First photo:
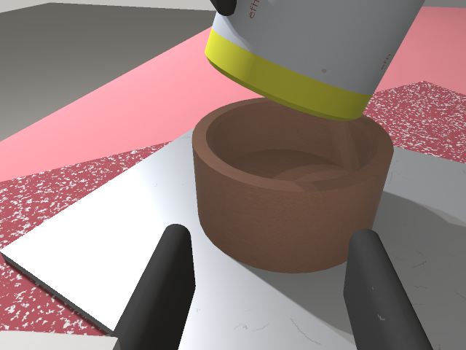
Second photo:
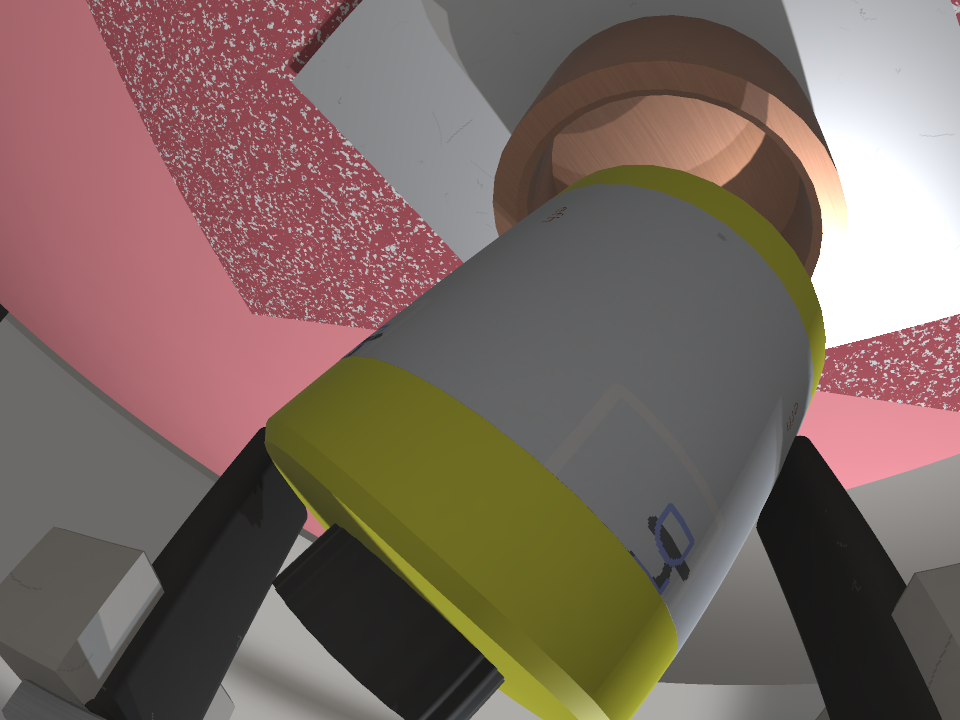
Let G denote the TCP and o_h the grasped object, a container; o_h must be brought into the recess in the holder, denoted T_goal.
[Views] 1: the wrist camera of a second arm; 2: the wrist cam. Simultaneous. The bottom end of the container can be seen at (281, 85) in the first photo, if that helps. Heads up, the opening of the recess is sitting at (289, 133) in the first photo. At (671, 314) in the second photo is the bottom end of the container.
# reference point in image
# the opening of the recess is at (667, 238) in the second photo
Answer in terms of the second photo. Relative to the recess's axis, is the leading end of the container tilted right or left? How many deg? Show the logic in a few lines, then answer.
Leading end at (671, 314)
50 mm back along its center line: (519, 494)
If it were straight, that would be at (628, 547)
The difference has a component of 117.9 px left
At about 6.57 px/mm, that's 117.9 / 6.57 = 17.9 mm
Its back end leans asin(17.9 / 50) = 21° that way, so its leading end points right
Final answer: 21° right
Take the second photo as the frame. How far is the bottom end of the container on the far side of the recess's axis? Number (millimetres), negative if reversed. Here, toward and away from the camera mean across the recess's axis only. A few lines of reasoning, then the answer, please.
The second photo: leading end at (671, 314), recess at (667, 238)
The first photo: leading end at (281, 85), recess at (289, 133)
Let g be the gap along the axis, d the offset away from the second photo's camera, and s the offset to the right in the second photo
s ≈ 3.3 mm
In the second photo it looks 15.0 mm out along the axis: 0.59 g + 0.81 d - 0.02 s = 15.0
In the first photo it looks 18.7 mm out along the axis: 0.89 g + 0.38 d - 0.25 s = 18.7
Solving: g = 20.3 mm, d = 3.8 mm
Final answer: 3.8
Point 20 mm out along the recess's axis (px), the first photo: (293, 87)
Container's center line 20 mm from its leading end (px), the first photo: (303, 34)
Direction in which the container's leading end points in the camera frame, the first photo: [-0.34, 0.83, 0.44]
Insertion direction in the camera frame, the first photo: [0.01, 0.83, 0.56]
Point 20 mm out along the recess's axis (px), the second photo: (658, 296)
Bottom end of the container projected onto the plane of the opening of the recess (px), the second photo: (679, 253)
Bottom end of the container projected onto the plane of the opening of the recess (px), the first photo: (278, 131)
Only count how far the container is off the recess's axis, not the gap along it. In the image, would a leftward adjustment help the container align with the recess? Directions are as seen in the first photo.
No
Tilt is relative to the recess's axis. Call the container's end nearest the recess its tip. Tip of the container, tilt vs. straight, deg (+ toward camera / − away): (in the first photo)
9°
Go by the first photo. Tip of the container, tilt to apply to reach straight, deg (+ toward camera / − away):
-9°
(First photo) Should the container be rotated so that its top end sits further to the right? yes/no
no
